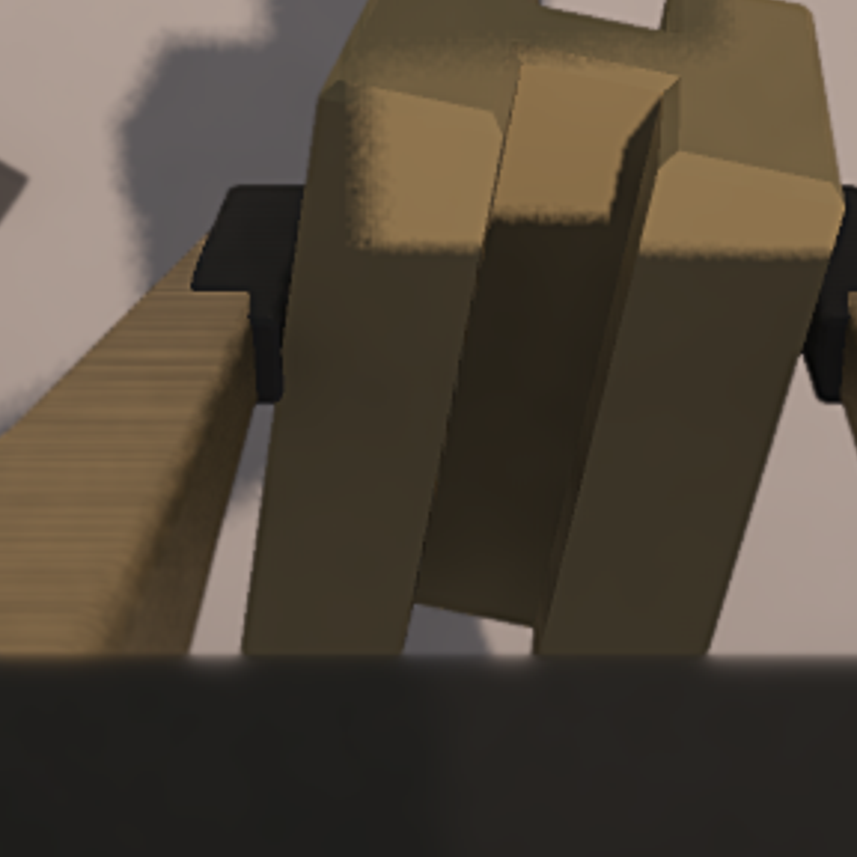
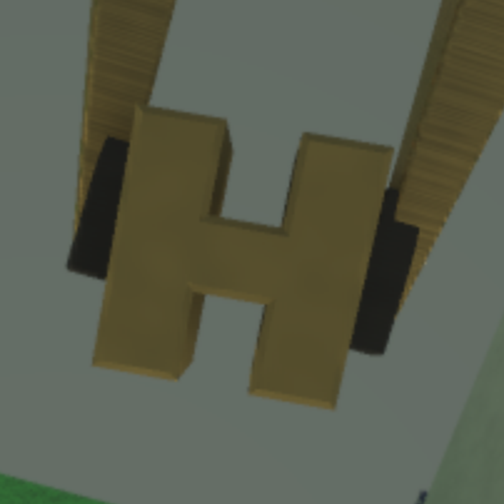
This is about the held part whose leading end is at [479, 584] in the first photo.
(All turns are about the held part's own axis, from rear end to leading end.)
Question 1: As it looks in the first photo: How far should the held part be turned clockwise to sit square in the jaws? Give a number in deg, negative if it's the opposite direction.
-6
